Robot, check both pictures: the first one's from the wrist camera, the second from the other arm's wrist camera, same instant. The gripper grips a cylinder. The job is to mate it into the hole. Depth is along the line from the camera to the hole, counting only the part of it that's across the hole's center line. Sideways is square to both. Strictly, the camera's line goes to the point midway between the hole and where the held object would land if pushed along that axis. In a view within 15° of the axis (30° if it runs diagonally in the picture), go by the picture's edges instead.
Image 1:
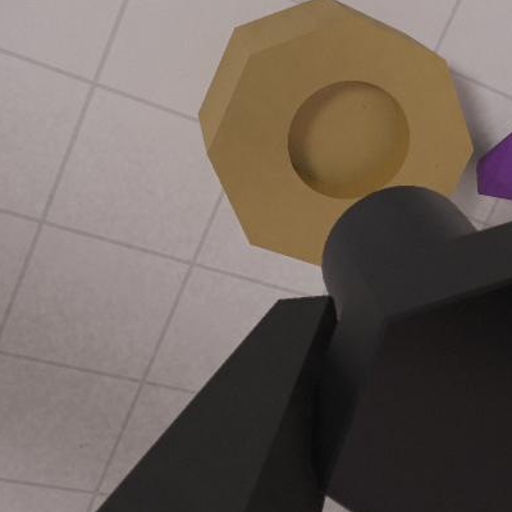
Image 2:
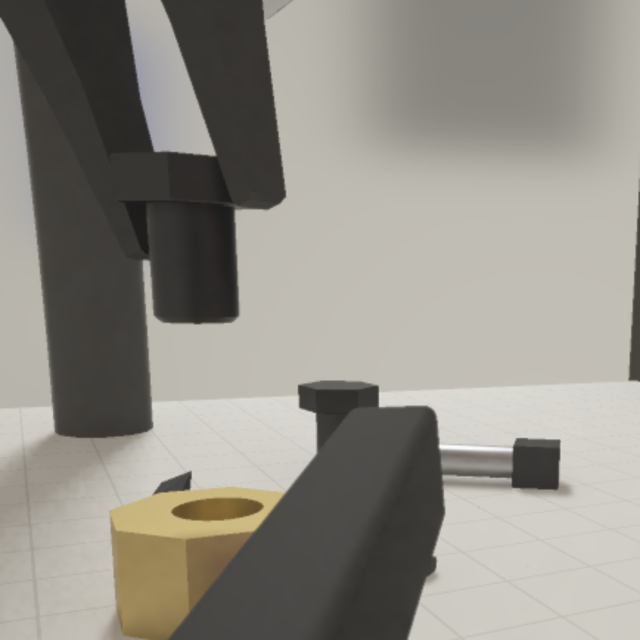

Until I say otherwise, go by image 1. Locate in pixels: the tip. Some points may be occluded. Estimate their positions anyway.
[395, 252]

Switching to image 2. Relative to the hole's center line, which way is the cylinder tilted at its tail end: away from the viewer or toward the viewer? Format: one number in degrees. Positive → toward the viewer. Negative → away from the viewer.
0

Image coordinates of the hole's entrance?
[218, 508]

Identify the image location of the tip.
[197, 321]

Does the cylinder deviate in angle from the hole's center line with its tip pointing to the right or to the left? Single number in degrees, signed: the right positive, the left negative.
1

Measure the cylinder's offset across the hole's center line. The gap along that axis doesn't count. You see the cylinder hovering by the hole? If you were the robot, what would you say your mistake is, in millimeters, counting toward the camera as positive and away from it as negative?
-4 mm

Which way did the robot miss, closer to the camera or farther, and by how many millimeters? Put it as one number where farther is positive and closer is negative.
+4 mm

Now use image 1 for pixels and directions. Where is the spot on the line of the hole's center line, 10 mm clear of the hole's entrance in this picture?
[359, 154]

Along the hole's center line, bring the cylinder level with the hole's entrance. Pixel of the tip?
[326, 145]

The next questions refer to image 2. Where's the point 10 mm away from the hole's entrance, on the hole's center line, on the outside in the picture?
[217, 479]

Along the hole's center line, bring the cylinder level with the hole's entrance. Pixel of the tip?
[205, 506]

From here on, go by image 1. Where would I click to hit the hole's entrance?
[350, 141]
